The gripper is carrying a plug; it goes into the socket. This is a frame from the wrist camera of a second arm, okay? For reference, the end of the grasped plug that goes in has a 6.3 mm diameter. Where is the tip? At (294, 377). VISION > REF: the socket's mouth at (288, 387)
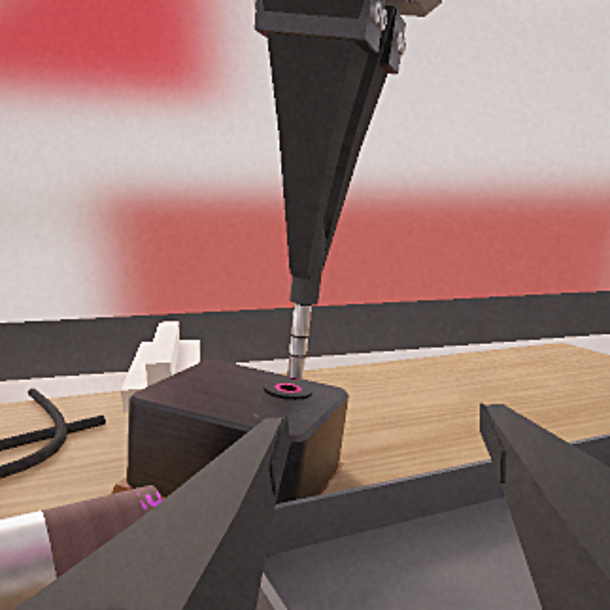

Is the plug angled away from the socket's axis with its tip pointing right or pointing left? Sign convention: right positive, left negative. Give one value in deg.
0

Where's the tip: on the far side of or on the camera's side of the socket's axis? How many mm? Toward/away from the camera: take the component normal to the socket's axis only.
Unclear from this view: somewhere between 4.0 mm to the camera's side and 6.0 mm to the far side. A closer look or another angle would help.
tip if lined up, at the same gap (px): (289, 378)
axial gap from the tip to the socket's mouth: 3.9 mm
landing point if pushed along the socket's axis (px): (293, 387)

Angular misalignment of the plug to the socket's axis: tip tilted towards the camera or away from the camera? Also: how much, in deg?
0 degrees
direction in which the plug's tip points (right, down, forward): [-0.13, 0.94, 0.32]
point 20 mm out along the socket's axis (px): (294, 338)
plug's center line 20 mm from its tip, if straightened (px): (300, 327)
